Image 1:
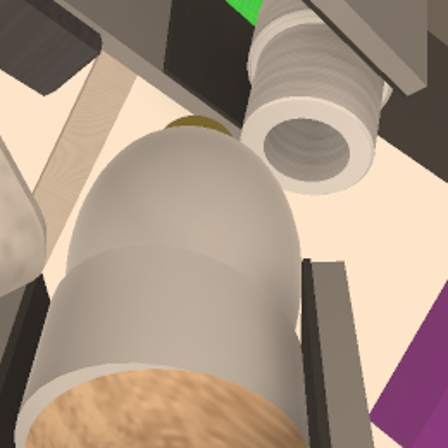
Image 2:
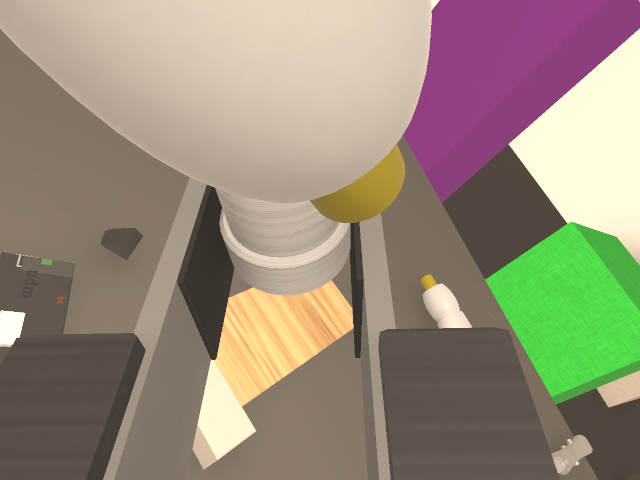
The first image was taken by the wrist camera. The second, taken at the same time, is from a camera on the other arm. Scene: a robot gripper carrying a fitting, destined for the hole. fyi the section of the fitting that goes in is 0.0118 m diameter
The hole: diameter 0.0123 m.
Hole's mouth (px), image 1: [306, 151]
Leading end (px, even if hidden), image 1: [196, 154]
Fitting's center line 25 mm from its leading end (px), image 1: [187, 256]
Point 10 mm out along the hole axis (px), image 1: [296, 208]
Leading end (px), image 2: [357, 181]
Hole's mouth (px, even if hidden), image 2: [273, 145]
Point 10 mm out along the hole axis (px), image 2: [262, 82]
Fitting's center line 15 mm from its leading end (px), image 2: [303, 94]
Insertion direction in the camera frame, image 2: [0.05, 0.59, 0.80]
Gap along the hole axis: 2.8 mm
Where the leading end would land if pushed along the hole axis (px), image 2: [357, 197]
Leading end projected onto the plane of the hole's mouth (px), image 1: [200, 138]
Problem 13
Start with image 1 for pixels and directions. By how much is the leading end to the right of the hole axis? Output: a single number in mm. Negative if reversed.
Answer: -15.0
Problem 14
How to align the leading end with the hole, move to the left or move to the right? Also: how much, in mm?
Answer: 15.0 mm right
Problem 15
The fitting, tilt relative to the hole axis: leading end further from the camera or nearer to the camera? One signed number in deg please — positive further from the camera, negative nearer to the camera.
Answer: 22
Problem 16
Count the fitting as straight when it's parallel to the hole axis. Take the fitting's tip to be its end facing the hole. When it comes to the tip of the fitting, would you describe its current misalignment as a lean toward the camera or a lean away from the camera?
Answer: Away
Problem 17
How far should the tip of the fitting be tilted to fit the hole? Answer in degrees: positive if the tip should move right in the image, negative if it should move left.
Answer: +6°
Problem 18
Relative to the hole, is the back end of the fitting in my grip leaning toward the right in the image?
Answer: Yes
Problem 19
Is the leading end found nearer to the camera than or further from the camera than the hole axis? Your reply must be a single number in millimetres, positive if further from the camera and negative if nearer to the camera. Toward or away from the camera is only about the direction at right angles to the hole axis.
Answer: 2.6
